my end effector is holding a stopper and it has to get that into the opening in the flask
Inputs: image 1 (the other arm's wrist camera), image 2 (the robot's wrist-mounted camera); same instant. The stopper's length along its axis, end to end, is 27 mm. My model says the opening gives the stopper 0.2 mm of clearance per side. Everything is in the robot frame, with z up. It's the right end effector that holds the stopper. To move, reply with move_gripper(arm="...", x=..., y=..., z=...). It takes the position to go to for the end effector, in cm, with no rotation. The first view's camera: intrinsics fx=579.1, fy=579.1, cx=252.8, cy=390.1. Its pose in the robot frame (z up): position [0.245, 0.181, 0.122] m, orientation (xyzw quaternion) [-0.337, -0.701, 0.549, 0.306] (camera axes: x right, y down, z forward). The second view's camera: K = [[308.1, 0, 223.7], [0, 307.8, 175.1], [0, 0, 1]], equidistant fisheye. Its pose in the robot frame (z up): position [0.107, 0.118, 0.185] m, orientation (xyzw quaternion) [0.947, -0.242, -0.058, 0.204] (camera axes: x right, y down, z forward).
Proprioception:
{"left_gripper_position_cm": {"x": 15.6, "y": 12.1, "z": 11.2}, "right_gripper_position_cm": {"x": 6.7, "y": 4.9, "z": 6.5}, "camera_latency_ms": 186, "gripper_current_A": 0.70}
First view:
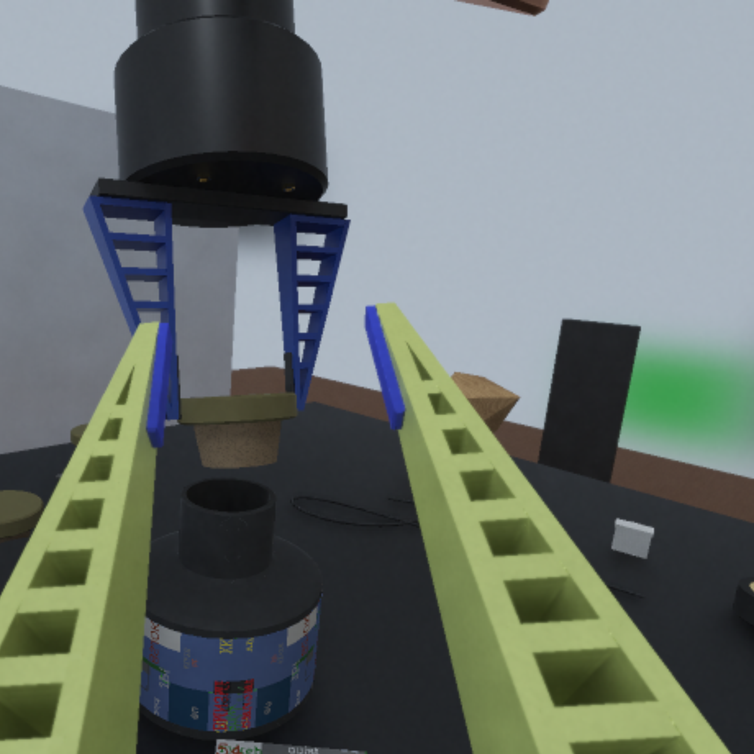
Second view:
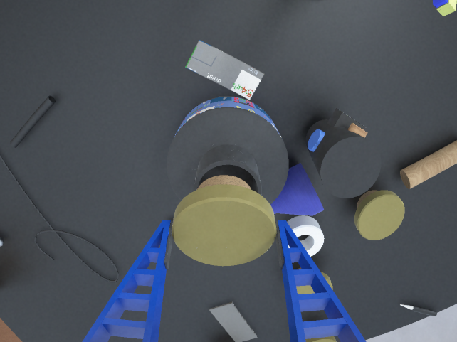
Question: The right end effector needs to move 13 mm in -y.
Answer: move_gripper(arm="right", x=6.7, y=3.6, z=6.5)

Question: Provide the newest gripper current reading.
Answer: 0.70 A
